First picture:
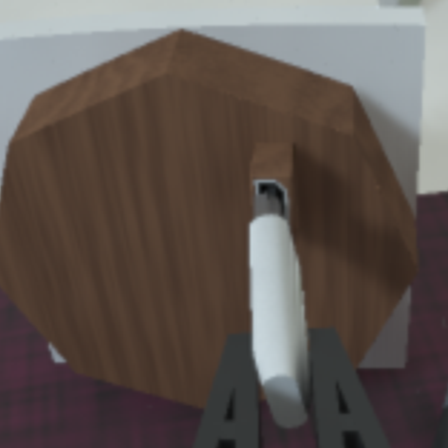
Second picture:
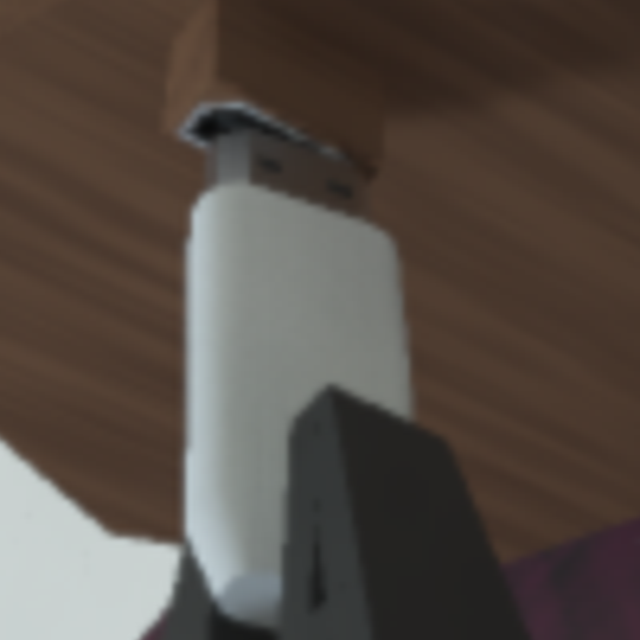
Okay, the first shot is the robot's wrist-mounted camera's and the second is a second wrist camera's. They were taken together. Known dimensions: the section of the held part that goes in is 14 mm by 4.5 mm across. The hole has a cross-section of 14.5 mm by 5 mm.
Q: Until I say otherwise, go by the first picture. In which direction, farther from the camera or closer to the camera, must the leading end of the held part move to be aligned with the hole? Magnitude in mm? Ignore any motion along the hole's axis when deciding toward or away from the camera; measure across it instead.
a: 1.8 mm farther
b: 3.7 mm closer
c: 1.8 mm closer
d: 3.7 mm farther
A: c
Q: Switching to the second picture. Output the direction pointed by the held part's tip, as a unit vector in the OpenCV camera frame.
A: [0.00, -0.66, 0.75]
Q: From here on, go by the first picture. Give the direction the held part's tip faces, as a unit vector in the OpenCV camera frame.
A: [-0.04, -0.73, 0.68]
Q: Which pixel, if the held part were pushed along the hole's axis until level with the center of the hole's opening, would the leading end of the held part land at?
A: (273, 218)
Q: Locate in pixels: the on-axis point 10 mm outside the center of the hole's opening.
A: (268, 243)
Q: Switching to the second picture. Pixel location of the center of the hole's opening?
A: (274, 152)
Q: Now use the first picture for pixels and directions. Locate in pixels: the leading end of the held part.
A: (273, 220)
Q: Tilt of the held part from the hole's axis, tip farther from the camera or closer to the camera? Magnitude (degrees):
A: 1° farther
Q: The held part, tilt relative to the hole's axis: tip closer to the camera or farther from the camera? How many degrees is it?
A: 1° farther
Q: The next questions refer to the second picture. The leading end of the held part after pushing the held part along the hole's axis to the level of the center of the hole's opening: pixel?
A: (291, 160)
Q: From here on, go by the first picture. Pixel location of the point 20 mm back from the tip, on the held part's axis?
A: (277, 286)
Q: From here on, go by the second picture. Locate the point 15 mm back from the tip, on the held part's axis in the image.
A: (297, 284)
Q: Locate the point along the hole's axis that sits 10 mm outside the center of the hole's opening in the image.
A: (269, 238)
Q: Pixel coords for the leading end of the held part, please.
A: (291, 164)
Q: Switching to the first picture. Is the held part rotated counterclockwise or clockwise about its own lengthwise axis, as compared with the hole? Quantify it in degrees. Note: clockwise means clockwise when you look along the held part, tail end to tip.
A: 10° counterclockwise
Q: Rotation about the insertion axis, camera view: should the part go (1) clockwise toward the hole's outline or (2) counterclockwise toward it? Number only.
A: 1
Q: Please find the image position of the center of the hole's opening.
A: (272, 211)
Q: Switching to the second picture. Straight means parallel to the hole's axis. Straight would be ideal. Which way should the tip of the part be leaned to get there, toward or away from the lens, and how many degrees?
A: Toward the lens, 6°
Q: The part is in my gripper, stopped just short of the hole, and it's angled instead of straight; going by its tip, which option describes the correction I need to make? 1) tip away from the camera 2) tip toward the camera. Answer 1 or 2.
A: 2
